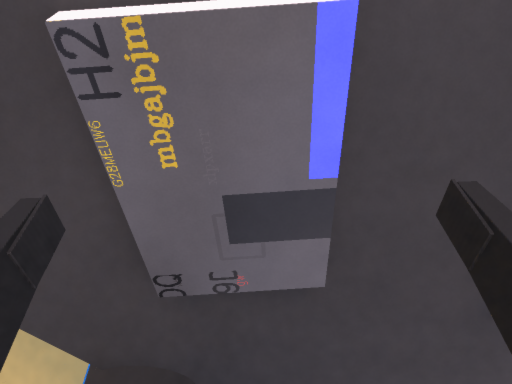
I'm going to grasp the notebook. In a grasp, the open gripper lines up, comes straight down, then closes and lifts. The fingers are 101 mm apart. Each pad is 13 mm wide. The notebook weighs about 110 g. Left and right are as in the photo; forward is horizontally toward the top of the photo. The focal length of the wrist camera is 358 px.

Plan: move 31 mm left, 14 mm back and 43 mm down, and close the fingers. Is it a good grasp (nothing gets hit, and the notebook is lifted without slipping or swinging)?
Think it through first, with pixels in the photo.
Open fingertips: [31, 162] and [300, 153]
Their height above the table: 7 mm
Way in: a finger hits the notebook at [304, 144].
Answer: No.

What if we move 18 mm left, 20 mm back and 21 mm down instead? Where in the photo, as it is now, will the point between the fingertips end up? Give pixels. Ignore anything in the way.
[197, 205]
